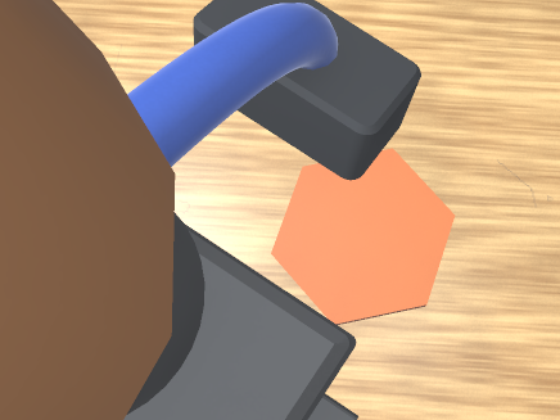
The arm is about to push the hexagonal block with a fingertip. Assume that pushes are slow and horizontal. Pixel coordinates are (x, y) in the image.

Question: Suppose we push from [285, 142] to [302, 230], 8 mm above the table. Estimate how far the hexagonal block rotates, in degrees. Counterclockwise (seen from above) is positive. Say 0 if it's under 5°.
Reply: 28
